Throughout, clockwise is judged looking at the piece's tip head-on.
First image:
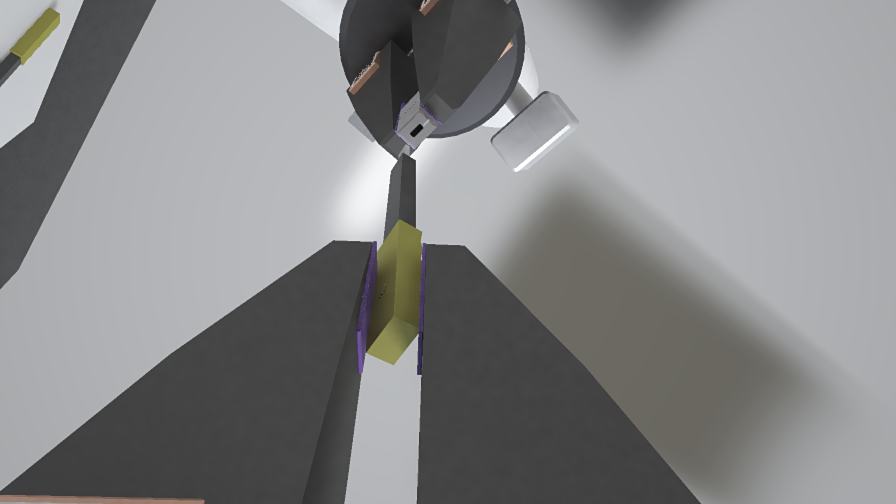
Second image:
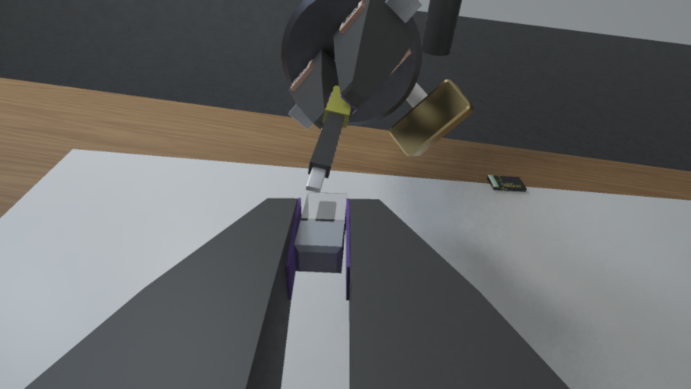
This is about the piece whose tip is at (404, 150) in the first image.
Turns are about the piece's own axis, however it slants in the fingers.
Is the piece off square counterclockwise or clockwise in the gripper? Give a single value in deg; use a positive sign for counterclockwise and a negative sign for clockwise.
+30

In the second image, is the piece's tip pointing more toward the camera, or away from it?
Toward

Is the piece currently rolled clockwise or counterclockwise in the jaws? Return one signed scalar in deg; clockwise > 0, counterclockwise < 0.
-30
